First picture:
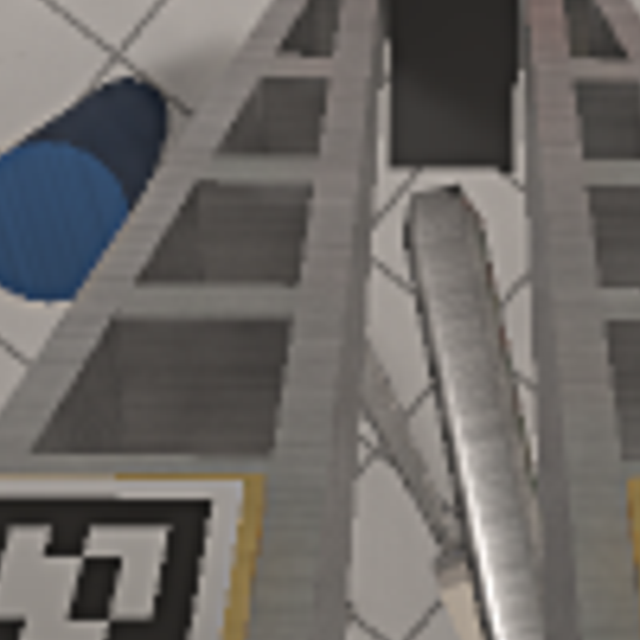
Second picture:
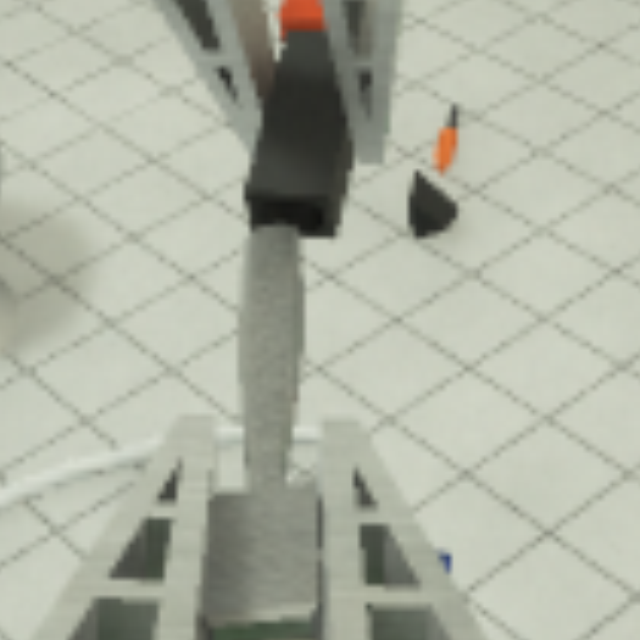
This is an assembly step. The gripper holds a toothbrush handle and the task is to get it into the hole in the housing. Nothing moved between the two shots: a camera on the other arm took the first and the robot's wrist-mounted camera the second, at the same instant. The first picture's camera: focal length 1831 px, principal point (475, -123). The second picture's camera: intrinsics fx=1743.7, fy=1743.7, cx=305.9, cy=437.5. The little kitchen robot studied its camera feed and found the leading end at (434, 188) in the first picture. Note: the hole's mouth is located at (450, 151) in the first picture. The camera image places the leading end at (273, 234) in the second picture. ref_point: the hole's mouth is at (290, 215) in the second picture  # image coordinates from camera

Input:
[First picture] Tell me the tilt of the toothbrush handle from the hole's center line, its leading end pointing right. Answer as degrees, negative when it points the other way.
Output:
-12.3
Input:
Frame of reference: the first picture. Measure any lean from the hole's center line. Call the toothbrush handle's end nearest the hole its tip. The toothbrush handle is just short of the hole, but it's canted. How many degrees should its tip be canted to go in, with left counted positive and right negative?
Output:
-12.3°
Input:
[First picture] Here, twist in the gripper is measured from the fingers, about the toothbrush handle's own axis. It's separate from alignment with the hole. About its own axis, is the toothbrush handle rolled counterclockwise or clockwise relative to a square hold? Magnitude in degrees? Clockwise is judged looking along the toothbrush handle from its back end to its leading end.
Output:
Hard to tell from this view: somewhere between 20.0 degrees clockwise and 15.0 degrees counterclockwise. A closer look or another angle would help.
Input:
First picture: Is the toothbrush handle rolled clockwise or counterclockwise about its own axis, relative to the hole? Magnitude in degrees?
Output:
Hard to tell from this view: somewhere between 8.0 degrees clockwise and 28.0 degrees counterclockwise. I'd look again from closer, or from another side.
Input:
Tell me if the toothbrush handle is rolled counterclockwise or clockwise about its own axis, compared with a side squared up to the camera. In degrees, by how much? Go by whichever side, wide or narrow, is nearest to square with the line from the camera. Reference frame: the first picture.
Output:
Unclear from this view: somewhere between 17.0 degrees clockwise and 20.0 degrees counterclockwise. I'd look again from closer, or from another side.
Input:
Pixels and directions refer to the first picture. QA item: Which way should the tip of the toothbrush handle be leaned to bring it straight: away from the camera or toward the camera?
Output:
The tip should be leaned 28.7° toward the camera.
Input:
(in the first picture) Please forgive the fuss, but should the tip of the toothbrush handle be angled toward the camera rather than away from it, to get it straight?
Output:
Yes
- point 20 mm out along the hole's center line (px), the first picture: (448, 319)
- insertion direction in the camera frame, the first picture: [0.01, -0.96, -0.29]
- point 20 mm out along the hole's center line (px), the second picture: (265, 317)
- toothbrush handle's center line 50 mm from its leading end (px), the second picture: (269, 366)
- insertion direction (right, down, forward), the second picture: [0.17, -0.80, 0.57]
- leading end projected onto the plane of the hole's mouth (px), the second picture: (278, 213)
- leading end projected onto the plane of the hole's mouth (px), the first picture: (434, 152)
